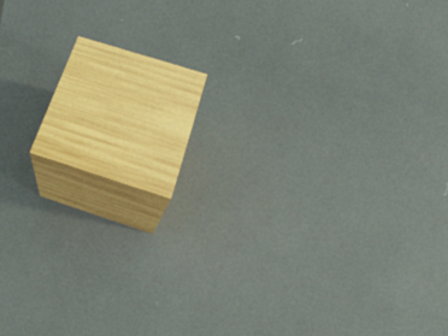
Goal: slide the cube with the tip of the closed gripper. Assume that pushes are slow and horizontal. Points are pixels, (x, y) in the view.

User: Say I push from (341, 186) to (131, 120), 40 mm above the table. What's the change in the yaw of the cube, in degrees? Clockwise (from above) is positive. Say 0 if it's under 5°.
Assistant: 0
